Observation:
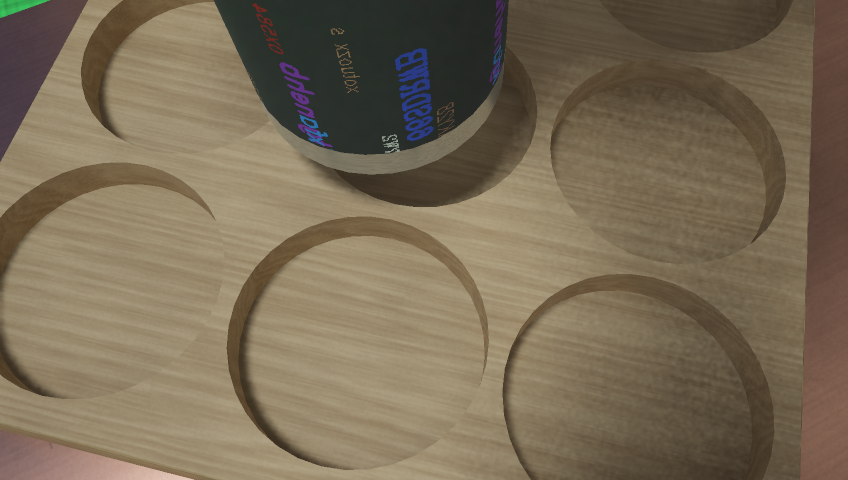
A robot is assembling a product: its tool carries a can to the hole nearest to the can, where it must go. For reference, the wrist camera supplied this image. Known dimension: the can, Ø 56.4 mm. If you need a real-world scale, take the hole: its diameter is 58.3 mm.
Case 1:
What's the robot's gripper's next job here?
Tilt the can's upper end 4° right, pivoting on its leading end. Shift the can 9.9 mm right and 2.6 mm farther from the camera. Then slide it straight in.
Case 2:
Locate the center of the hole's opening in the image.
(423, 105)
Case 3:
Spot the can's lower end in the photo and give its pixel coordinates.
(381, 71)
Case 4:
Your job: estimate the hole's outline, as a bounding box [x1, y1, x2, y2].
[310, 16, 536, 206]
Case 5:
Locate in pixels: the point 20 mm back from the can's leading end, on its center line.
(370, 12)
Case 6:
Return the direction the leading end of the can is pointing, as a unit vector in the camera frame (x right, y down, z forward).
[0.06, 0.39, 0.92]
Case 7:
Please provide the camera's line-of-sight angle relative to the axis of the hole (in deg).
34°
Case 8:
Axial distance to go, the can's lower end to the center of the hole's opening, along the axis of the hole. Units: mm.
18.2 mm
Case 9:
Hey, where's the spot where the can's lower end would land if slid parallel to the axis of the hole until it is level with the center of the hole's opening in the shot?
(385, 114)
